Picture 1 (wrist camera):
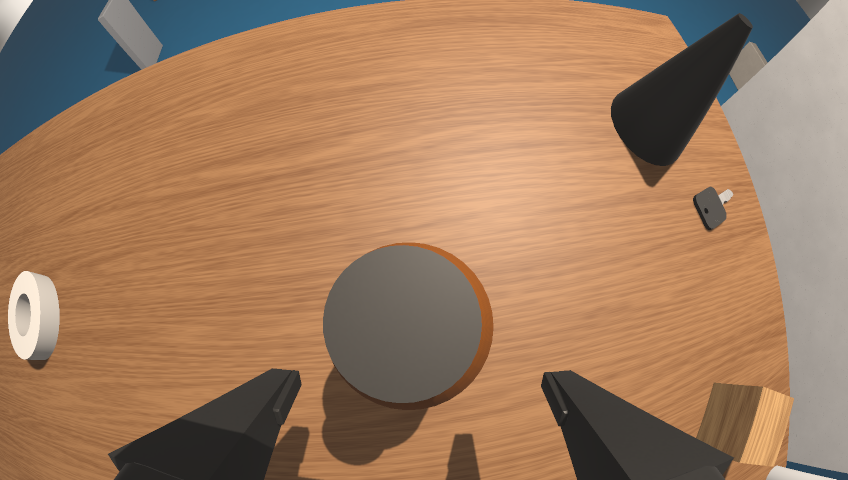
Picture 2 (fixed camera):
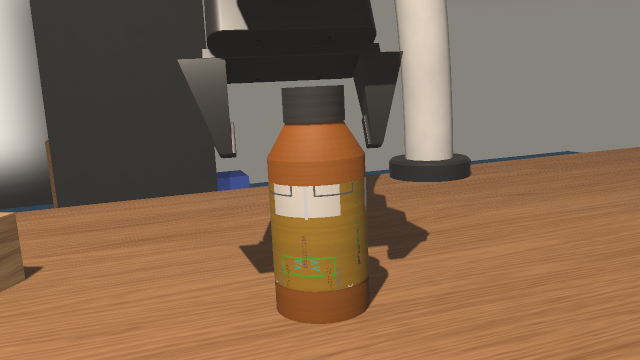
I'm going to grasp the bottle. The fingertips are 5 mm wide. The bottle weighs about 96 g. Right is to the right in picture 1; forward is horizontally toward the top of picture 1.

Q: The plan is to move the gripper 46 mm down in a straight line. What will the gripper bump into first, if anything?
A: Nothing
